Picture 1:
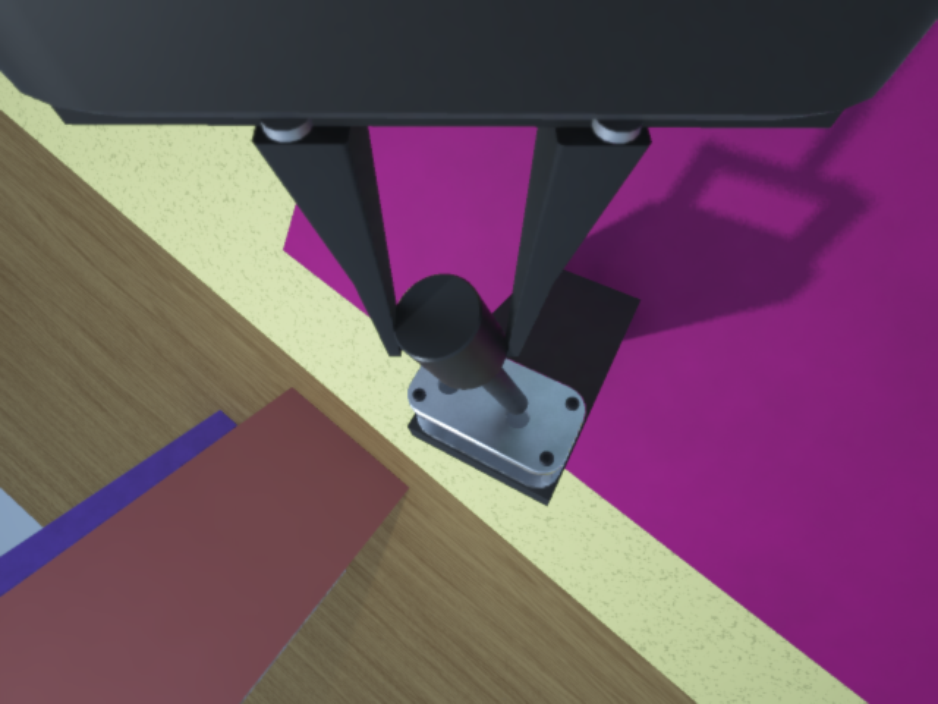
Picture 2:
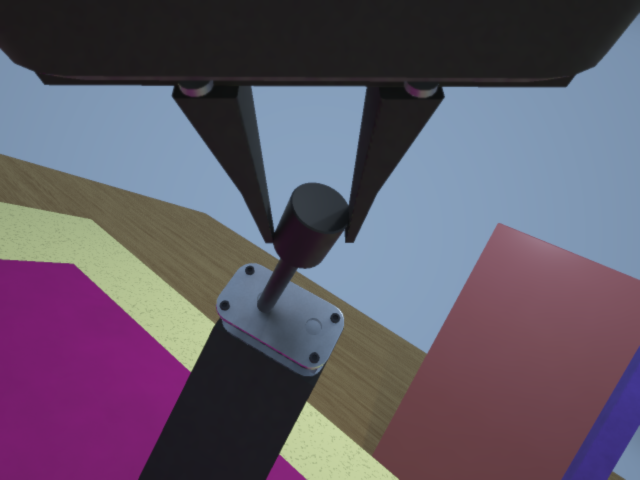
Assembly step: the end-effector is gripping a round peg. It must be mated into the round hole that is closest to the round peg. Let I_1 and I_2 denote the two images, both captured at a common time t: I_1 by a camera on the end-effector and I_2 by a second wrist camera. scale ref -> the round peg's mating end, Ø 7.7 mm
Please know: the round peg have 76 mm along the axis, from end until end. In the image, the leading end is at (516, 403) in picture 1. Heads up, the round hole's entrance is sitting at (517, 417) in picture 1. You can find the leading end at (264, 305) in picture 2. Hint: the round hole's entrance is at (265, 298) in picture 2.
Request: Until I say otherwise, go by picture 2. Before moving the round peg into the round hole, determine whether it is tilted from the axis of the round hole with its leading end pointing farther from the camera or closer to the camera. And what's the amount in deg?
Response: 3° closer
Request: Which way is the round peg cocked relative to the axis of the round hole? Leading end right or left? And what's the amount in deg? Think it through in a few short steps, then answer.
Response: Leading end at (264, 305)
50 mm back along its center line: (296, 250)
If it were straight, that would be at (261, 258)
The difference has a component of 36.0 px right
At about 2.88 px/mm, that's 36.0 / 2.88 = 12.5 mm
Its tail end leans asin(12.5 / 50) = 14° that way, so its leading end points left
Answer: 14° left
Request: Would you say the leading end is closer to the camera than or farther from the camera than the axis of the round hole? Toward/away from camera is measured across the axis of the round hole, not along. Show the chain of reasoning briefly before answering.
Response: Picture 2: leading end at (264, 305), round hole at (265, 298)
Picture 1: leading end at (516, 403), round hole at (517, 417)
Let g be the gap along the axis, d the offset away from picture 2's camera, and s the offset to the right in picture 2
s ≈ -0.4 mm
In picture 2 it looks -3.0 mm out along the axis: 0.33 g + 0.94 d = -3.0
In picture 1 it looks 4.3 mm out along the axis: 0.31 g - 0.92 d - 0.24 s = 4.3
Solving: g = 2.0 mm, d = -3.9 mm
Answer: Closer
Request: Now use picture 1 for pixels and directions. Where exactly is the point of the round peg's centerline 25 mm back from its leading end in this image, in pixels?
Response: (498, 383)
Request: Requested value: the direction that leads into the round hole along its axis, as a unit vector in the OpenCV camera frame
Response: [0.07, 0.44, 0.89]
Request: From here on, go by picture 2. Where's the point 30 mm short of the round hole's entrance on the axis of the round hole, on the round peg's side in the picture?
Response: (263, 273)
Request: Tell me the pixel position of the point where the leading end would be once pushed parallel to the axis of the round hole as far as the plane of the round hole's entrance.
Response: (264, 306)
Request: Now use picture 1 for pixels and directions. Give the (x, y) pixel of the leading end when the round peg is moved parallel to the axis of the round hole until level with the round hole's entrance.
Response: (516, 405)
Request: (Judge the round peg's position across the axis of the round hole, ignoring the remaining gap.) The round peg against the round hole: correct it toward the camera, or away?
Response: toward the camera
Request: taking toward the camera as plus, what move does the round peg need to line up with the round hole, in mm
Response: +3.9 mm
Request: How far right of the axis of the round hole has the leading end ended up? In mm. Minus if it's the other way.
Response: -0.6
